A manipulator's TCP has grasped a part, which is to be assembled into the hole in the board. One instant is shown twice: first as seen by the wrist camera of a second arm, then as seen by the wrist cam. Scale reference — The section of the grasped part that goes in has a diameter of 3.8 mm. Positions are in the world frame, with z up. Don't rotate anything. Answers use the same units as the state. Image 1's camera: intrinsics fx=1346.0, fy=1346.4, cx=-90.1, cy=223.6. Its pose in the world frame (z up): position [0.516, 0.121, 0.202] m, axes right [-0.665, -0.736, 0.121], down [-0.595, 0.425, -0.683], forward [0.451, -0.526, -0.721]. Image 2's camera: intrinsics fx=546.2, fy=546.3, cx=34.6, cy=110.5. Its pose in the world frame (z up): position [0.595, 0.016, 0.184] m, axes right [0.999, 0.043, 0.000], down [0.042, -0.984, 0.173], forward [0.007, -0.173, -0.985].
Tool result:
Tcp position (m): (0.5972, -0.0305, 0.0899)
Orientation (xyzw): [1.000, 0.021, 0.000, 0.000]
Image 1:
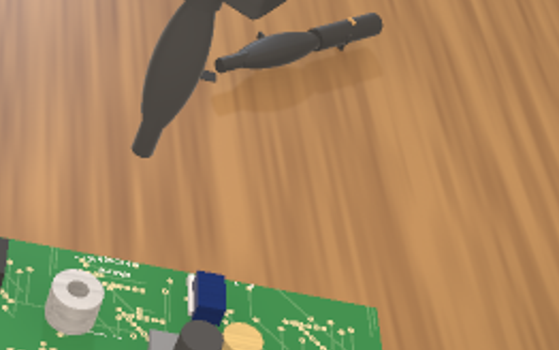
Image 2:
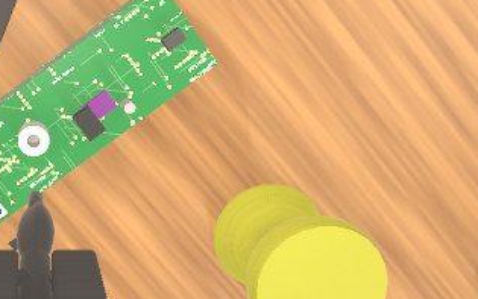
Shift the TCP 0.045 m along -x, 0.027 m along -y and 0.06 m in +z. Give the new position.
(0.5522, -0.0575, 0.1499)

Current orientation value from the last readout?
[1.000, 0.021, 0.000, 0.000]

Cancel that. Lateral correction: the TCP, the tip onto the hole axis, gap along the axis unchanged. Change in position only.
(-0.0009, 0.0074, 0.0000)
